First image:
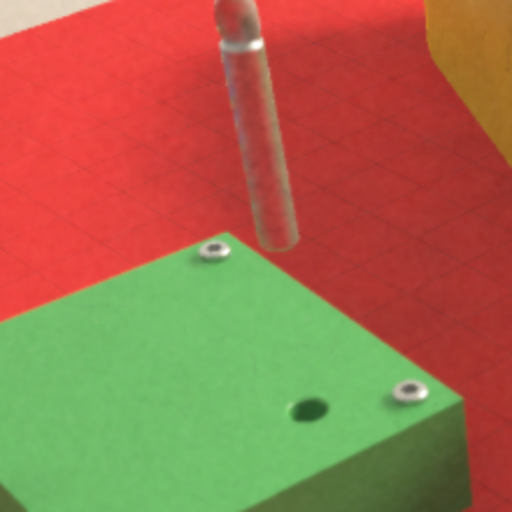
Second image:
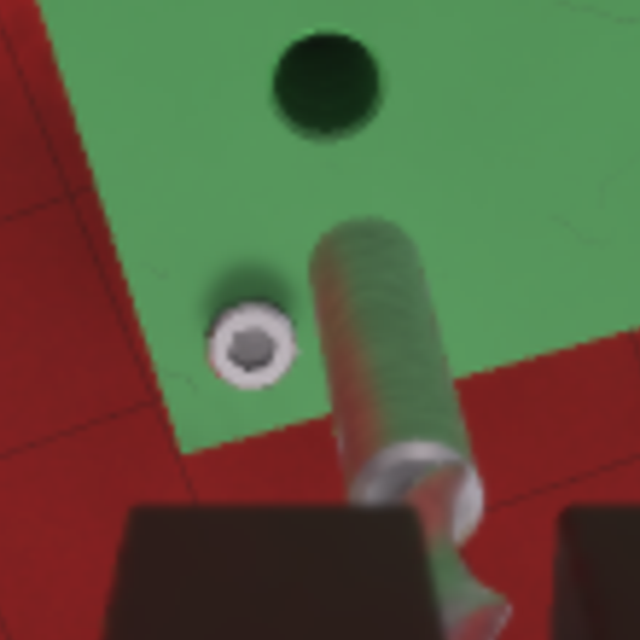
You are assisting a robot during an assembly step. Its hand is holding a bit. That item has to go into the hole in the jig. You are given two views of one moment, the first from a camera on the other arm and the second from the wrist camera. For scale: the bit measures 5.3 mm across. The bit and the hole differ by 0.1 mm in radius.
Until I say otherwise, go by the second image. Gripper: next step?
It's lined up and straight, so slide it straight in.
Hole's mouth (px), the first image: [307, 409]
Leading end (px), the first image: [279, 243]
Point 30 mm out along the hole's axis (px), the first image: [276, 226]
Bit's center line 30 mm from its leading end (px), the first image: [238, 26]
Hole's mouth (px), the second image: [326, 84]
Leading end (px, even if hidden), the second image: [364, 267]
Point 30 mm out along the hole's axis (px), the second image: [368, 286]
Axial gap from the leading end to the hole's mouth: 27 mm
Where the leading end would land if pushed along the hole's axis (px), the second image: [326, 84]
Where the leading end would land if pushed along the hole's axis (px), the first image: [307, 409]
